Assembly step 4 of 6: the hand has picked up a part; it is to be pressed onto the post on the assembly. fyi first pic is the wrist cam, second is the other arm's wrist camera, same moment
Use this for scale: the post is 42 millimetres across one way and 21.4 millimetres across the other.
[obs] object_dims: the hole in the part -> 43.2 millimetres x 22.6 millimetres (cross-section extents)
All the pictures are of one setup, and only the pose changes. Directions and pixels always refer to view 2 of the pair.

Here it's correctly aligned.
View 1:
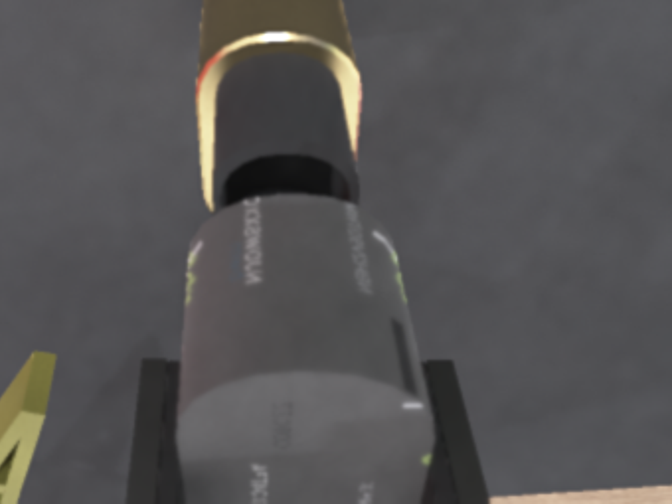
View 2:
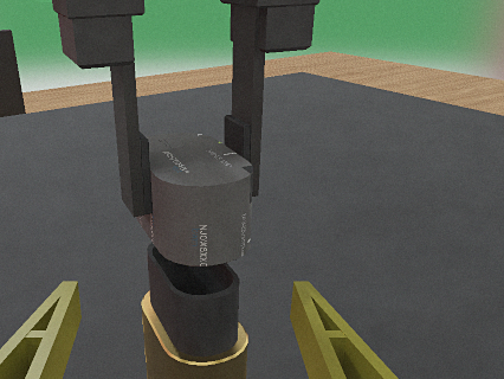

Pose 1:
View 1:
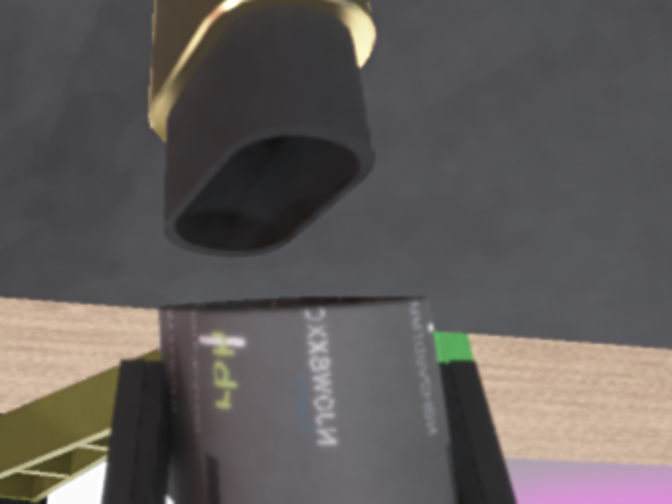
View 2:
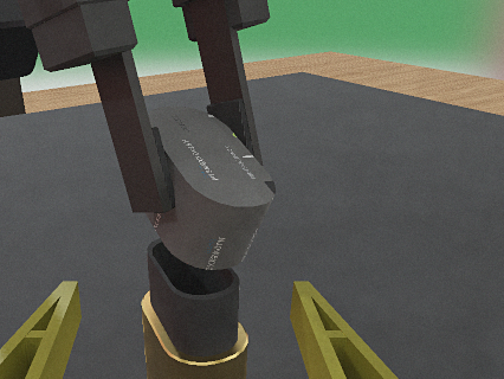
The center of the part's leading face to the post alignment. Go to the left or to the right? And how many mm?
Right, 0.7 mm
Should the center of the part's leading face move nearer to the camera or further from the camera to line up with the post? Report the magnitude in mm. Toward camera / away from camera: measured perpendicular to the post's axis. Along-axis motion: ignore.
Nearer, 2.5 mm
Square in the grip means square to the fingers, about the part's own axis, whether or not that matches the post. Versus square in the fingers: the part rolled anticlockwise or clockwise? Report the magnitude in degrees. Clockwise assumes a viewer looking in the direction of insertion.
Clockwise, 19.3°
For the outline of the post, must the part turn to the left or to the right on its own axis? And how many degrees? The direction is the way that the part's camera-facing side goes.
Left, 8.1°
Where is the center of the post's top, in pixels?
[190, 263]
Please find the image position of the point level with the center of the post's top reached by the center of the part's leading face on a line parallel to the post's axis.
[188, 259]
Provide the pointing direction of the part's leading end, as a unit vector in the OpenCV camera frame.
[-0.26, 0.70, 0.66]

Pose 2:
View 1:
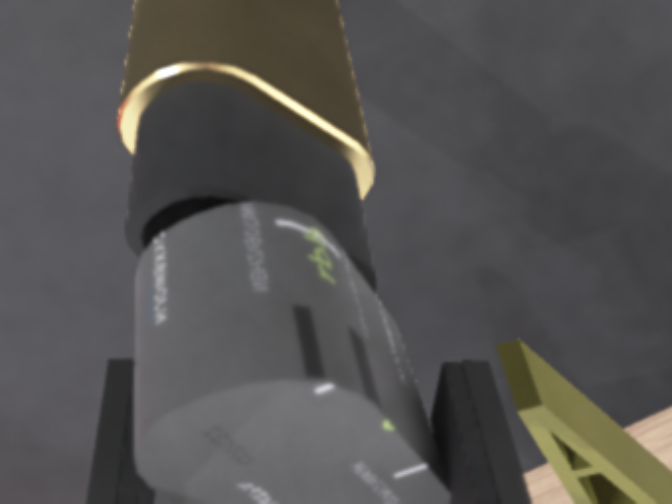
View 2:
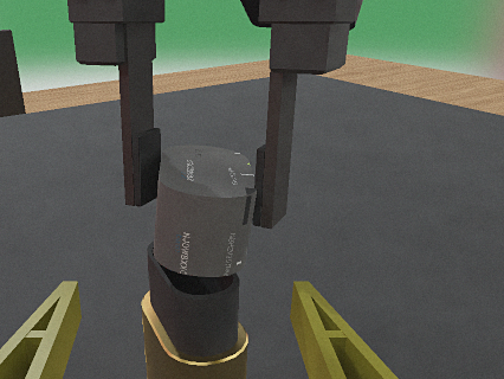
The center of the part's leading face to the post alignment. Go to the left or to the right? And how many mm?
Left, 2.6 mm
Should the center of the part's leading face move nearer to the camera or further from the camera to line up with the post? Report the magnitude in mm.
Further, 0.4 mm
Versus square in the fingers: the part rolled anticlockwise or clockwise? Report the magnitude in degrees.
Anticlockwise, 26.7°
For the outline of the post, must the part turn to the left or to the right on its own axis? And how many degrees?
Right, 20.4°
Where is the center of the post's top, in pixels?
[190, 263]
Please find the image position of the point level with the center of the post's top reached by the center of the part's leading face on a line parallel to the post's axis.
[199, 264]
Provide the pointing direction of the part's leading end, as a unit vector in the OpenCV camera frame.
[-0.09, 0.88, 0.46]

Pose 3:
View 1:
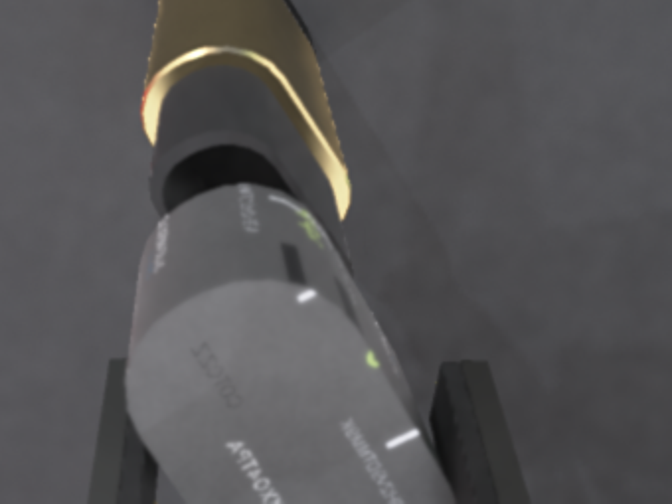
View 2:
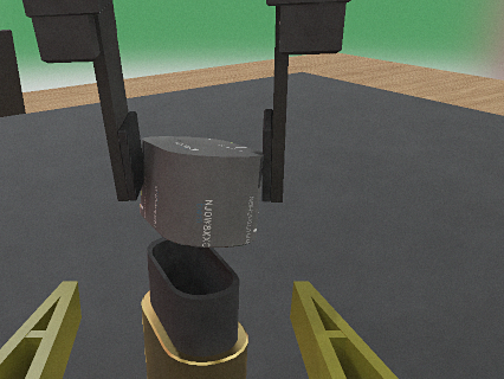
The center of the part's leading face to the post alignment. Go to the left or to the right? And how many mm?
Left, 1.4 mm
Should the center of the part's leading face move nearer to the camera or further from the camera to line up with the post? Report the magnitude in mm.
Further, 4.0 mm
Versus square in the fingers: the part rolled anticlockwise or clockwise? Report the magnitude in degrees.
Anticlockwise, 27.0°
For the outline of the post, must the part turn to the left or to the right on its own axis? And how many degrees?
Right, 2.4°
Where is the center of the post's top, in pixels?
[190, 263]
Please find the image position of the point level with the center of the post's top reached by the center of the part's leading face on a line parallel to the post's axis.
[195, 270]
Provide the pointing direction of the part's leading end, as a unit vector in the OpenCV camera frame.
[-0.05, 0.95, 0.32]
